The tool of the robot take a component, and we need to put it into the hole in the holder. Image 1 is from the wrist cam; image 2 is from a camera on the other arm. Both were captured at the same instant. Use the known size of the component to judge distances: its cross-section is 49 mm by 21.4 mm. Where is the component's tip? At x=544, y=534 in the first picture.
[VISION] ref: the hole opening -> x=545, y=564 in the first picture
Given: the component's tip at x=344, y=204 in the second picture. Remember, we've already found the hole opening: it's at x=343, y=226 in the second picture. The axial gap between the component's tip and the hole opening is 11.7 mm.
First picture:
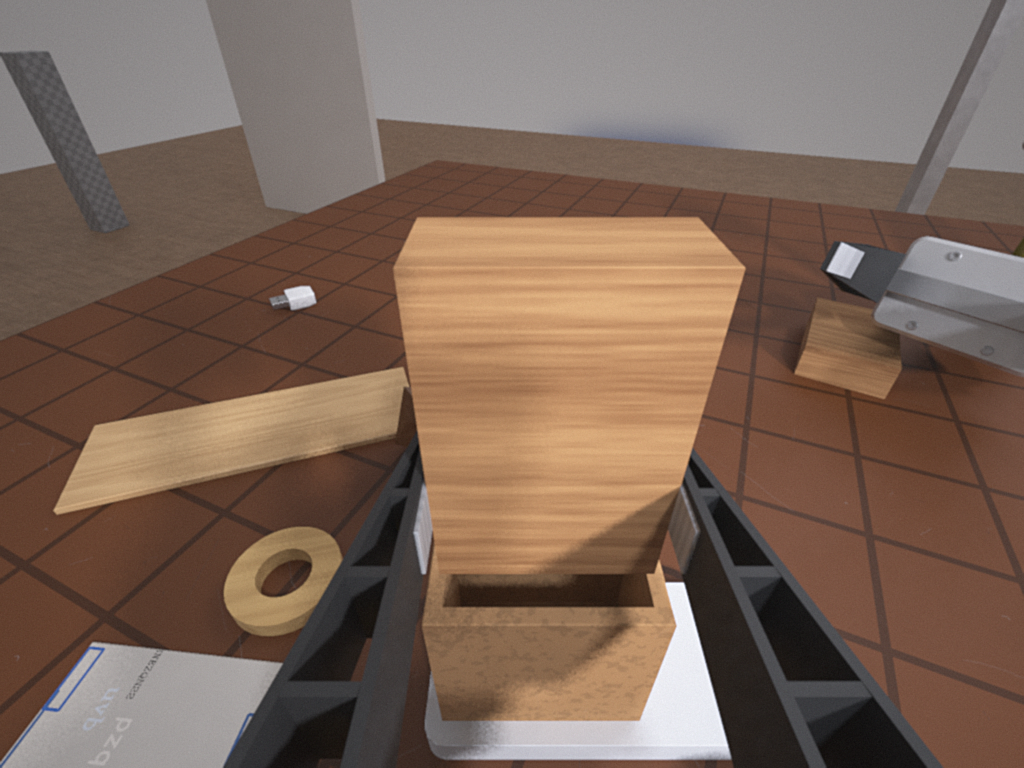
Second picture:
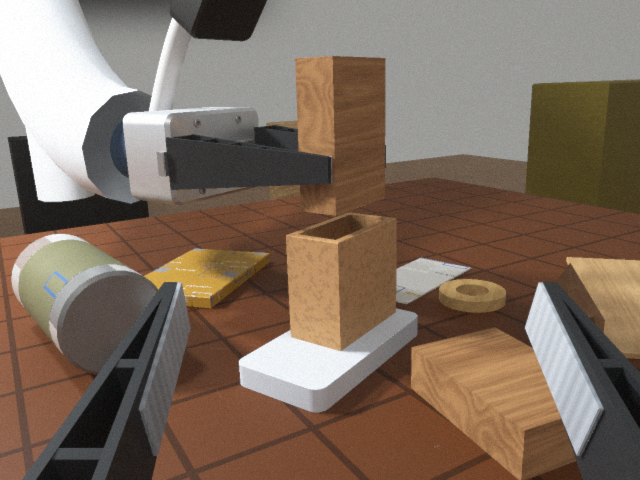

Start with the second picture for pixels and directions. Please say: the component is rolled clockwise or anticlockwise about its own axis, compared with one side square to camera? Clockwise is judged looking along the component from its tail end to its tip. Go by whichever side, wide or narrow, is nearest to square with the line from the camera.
clockwise
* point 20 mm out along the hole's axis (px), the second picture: x=343, y=189
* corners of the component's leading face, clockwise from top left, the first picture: x=449, y=500, x=635, y=500, x=654, y=574, x=439, y=574
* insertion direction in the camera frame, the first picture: [0.00, 0.80, 0.60]
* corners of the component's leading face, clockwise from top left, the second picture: x=300, y=211, x=352, y=194, x=385, y=198, x=335, y=216
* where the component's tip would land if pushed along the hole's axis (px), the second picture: x=345, y=225
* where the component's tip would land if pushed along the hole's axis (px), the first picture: x=542, y=562
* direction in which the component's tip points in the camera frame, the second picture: [0.03, 0.96, 0.27]
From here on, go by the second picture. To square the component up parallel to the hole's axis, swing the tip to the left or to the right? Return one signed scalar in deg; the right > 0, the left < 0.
0
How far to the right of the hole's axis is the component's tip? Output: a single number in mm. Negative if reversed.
0.8
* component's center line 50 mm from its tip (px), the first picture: x=555, y=366
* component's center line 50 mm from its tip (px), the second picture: x=343, y=108
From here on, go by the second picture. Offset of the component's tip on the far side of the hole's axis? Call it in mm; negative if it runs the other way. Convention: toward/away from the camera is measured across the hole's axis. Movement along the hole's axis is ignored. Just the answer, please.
0.4
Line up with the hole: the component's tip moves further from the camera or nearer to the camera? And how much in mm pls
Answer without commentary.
nearer, 0.4 mm
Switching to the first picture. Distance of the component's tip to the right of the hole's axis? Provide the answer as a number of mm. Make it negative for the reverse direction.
-0.8
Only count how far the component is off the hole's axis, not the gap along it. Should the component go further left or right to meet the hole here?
right
